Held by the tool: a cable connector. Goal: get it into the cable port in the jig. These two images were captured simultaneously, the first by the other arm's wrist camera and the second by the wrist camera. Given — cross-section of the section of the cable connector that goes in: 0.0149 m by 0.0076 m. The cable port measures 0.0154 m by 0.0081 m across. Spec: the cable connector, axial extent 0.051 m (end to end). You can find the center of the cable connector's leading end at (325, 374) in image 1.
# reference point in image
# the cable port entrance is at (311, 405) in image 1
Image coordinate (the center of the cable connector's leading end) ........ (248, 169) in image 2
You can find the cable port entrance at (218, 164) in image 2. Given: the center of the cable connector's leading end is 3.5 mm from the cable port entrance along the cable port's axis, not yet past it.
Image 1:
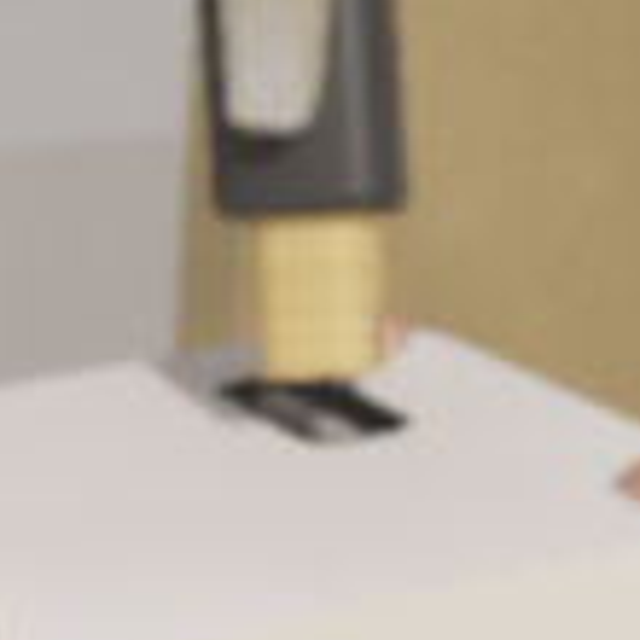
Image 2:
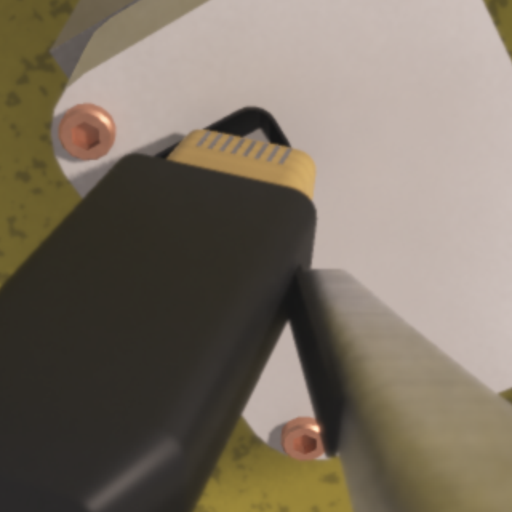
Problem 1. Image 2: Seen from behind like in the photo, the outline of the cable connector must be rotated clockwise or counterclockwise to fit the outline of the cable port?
counterclockwise

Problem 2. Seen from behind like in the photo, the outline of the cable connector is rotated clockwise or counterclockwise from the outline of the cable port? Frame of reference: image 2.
clockwise
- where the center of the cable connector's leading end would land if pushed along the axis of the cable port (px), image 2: (249, 155)
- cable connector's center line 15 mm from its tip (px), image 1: (311, 156)
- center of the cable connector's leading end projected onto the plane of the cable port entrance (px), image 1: (325, 422)

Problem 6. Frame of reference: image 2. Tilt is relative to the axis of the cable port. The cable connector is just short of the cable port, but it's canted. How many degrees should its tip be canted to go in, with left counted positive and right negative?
+17°
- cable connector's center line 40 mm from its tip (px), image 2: (82, 408)
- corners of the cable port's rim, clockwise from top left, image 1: (208, 386), (307, 367), (419, 426), (314, 447)

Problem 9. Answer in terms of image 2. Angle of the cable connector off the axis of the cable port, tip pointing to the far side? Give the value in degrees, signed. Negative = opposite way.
-4
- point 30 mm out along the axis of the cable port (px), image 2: (201, 315)

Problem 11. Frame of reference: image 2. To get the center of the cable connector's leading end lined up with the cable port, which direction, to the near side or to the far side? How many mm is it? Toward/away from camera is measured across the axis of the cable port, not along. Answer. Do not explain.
far side, 1 mm

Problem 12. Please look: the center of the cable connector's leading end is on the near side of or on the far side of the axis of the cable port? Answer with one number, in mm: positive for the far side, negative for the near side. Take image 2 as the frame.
-1
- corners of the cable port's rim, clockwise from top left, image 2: (140, 166), (260, 102), (296, 161), (179, 221)

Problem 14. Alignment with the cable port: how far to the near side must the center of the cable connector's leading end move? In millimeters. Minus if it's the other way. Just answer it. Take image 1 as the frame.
-3

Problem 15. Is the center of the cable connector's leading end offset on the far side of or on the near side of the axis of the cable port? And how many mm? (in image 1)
near side, 3 mm
